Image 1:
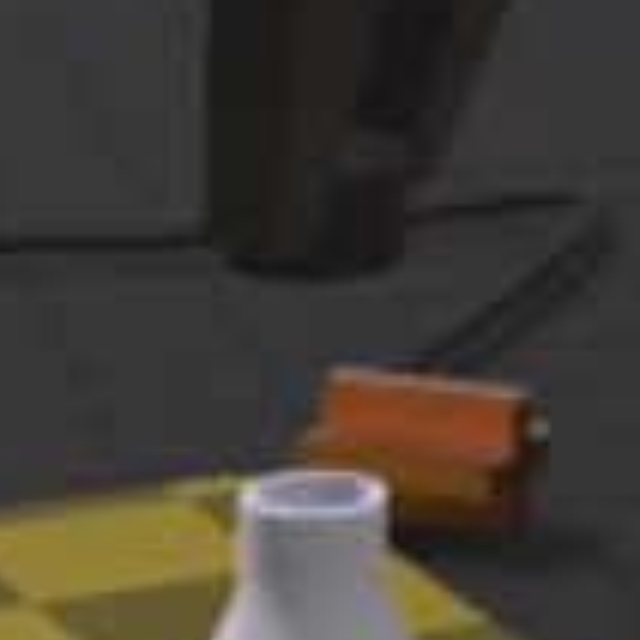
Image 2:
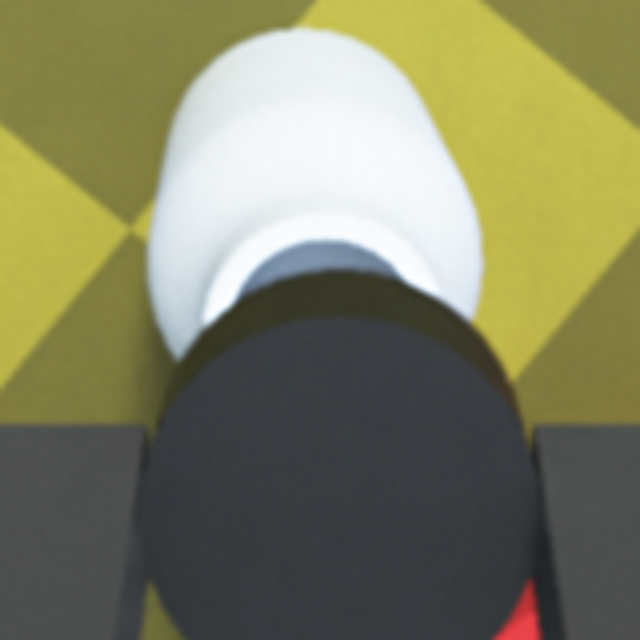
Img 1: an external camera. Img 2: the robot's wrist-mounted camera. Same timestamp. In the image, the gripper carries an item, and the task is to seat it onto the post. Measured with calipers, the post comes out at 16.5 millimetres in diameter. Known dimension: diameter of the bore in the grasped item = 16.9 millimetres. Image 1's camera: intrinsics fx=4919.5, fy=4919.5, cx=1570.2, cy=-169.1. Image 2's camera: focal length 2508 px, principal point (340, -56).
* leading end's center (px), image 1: (315, 256)
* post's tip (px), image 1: (314, 492)
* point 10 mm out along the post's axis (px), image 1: (314, 408)
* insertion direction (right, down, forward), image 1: [-0.05, 0.98, 0.17]
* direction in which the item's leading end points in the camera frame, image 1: [-0.05, 0.98, 0.21]
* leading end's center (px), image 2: (339, 448)
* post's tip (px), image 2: (324, 335)
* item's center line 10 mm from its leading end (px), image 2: (339, 501)
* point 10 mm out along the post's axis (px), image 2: (329, 372)
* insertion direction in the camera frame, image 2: [-0.04, -0.07, 1.00]
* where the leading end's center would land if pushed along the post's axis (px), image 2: (324, 333)
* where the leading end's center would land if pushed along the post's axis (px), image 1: (312, 492)
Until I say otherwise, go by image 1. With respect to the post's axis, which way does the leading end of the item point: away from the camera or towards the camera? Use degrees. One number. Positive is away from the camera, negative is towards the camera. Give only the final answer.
+2
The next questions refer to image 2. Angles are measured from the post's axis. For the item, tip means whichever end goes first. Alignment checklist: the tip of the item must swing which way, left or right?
left
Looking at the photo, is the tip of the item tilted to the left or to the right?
To the right.
